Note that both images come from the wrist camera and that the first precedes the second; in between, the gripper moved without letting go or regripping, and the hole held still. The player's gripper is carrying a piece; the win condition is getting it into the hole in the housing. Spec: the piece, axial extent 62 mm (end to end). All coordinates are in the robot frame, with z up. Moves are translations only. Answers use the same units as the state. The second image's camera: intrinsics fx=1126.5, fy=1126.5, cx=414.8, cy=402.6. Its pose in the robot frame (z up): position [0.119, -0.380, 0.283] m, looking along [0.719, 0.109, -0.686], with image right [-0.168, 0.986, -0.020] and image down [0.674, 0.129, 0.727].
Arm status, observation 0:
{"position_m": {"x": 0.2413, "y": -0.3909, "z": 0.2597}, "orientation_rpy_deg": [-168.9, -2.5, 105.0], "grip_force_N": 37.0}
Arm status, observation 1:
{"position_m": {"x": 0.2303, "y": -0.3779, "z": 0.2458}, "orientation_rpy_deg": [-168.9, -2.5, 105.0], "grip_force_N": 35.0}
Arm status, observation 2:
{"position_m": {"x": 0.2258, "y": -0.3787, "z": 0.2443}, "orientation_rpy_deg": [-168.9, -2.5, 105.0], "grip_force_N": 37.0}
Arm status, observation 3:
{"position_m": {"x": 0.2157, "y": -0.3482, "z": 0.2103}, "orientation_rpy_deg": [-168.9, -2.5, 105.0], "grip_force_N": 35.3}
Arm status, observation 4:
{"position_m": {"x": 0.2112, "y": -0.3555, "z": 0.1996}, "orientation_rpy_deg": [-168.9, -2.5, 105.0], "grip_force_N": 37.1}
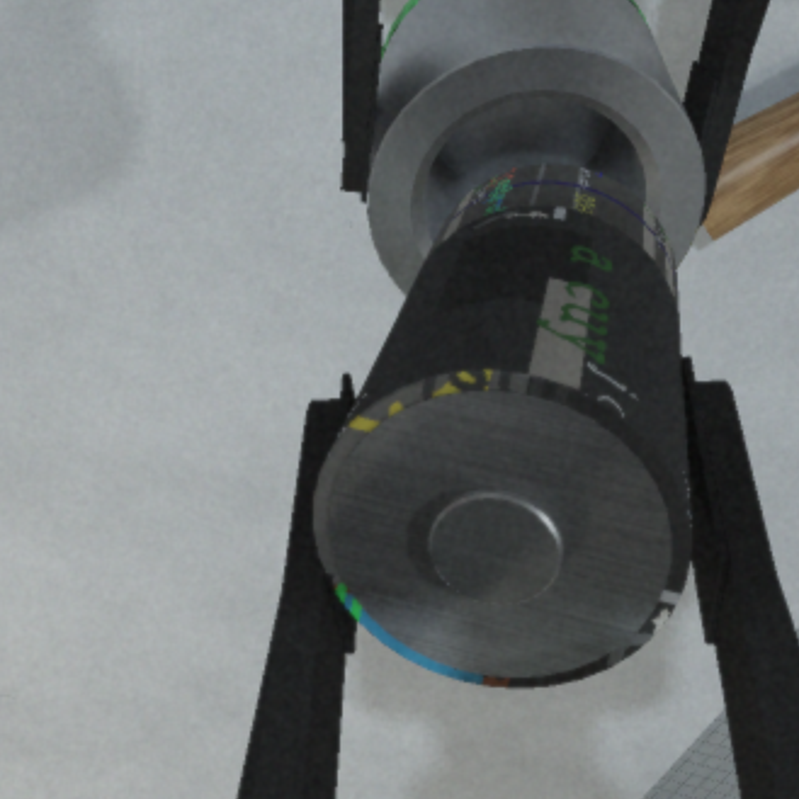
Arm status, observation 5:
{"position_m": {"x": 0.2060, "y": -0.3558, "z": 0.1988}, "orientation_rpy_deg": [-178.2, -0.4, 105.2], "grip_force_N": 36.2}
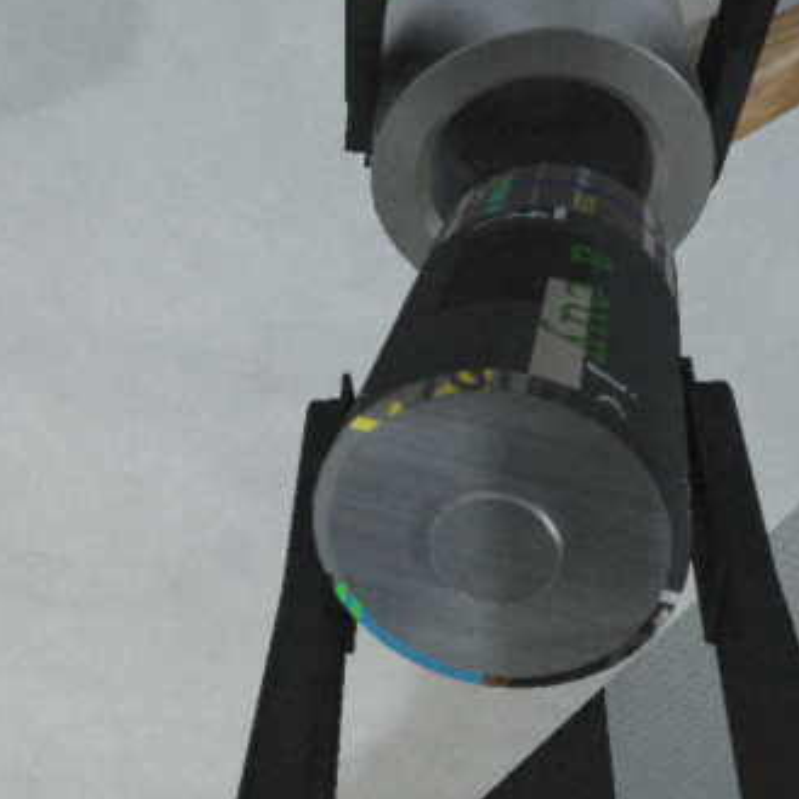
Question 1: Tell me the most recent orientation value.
[-178.2, -0.4, 105.2]
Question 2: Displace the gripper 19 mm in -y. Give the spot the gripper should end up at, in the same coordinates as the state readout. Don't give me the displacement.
{"x": 0.2060, "y": -0.3748, "z": 0.1988}
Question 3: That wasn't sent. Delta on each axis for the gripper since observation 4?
{"x": -0.0052, "y": -0.0003, "z": -0.0008}
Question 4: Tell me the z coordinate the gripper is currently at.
0.1988 m
